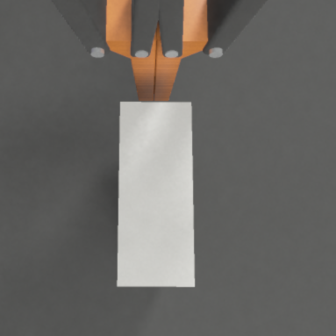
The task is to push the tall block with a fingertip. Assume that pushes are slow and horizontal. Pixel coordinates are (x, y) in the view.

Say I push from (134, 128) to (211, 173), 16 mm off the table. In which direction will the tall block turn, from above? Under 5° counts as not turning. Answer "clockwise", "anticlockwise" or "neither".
clockwise

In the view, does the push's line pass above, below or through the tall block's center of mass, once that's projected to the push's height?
Above it

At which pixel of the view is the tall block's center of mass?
(153, 199)
